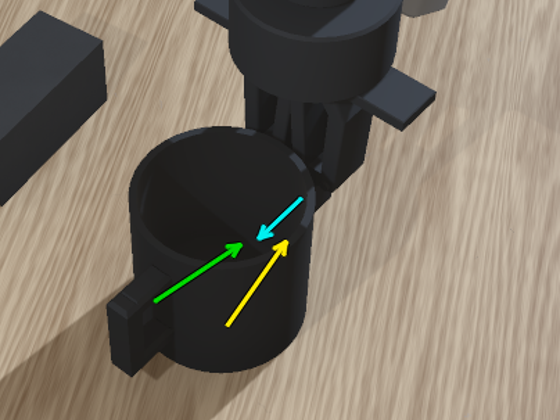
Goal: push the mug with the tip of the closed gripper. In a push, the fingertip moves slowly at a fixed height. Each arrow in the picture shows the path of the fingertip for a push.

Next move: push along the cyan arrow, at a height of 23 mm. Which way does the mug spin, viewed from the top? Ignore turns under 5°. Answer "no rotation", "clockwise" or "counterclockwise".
no rotation
